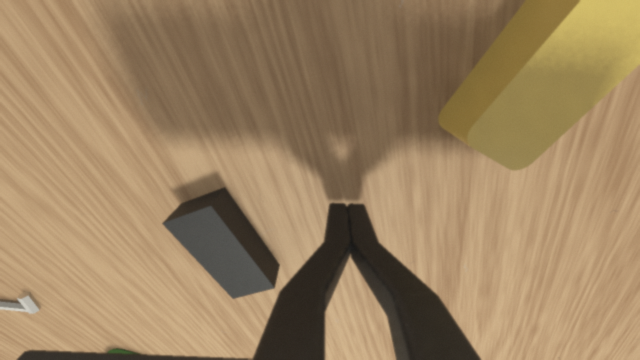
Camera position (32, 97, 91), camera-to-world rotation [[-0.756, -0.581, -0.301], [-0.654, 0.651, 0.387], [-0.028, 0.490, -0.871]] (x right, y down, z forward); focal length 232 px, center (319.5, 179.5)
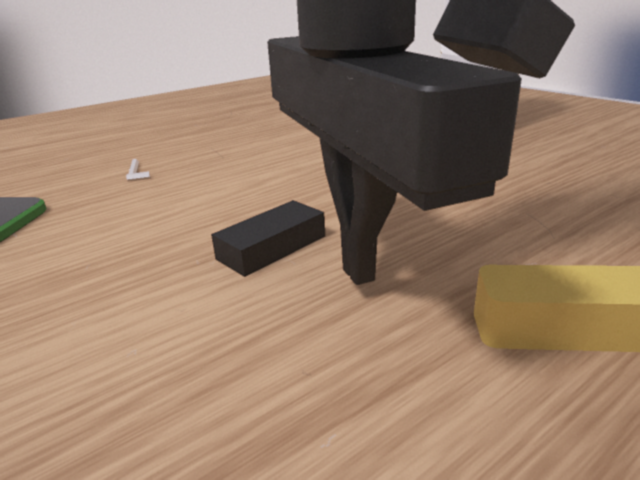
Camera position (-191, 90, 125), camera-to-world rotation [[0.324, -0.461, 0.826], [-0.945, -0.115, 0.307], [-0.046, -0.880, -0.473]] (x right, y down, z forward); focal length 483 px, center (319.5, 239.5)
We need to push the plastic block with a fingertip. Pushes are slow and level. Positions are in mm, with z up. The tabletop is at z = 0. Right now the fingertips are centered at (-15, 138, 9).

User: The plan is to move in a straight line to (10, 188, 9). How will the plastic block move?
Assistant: It slides along with almost no turn.

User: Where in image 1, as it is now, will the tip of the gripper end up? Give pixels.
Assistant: (237, 246)

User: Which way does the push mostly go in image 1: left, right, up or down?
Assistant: left

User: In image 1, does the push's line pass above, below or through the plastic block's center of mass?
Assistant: Through it

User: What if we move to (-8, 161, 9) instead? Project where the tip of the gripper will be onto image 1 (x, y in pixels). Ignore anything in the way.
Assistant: (301, 234)
